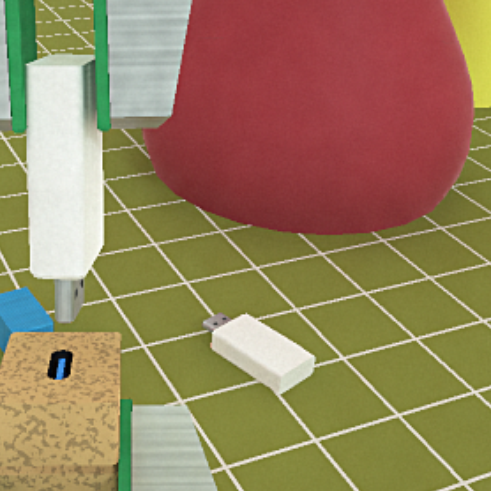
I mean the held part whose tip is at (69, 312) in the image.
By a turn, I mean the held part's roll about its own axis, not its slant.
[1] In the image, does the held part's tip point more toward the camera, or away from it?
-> away
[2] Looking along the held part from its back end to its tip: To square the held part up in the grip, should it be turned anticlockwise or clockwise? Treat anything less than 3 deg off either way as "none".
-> anticlockwise
